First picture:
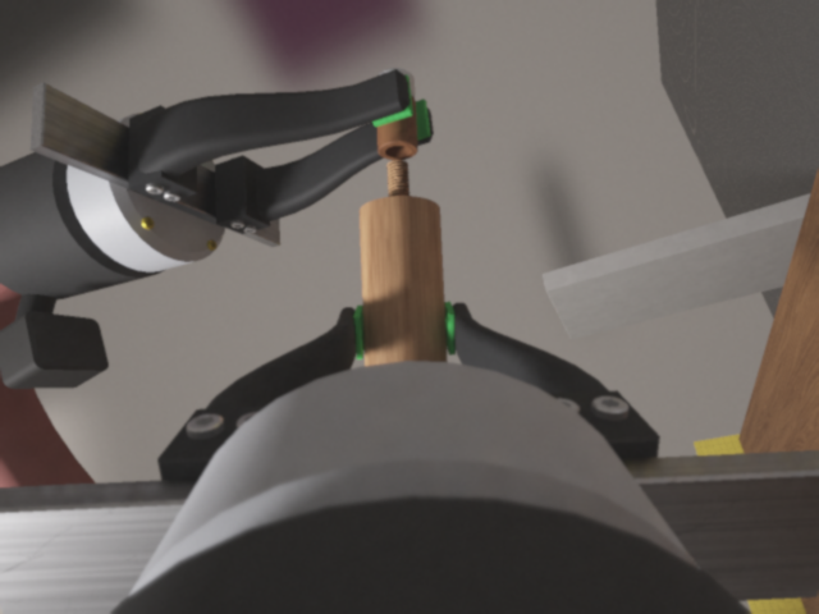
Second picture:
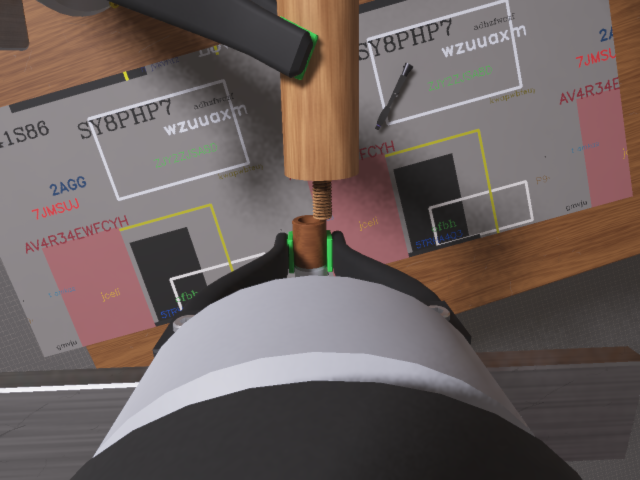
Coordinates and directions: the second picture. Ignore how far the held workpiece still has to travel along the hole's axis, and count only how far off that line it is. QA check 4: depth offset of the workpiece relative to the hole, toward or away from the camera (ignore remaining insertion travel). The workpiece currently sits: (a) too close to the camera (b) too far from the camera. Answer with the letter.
a
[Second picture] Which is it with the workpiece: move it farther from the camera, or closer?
Move it farther from the camera, 2.6 mm.
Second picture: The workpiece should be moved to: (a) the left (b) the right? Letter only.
a
